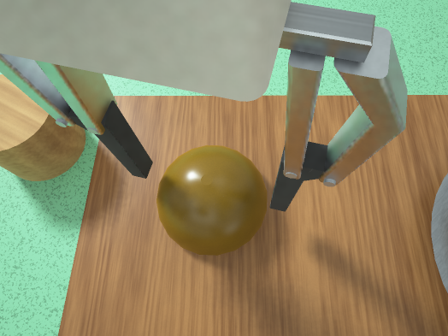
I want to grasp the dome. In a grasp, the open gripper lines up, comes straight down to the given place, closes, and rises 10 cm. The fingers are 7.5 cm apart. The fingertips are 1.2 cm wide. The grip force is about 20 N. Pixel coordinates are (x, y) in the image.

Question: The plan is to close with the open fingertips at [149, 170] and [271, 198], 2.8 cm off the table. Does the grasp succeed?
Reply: No.
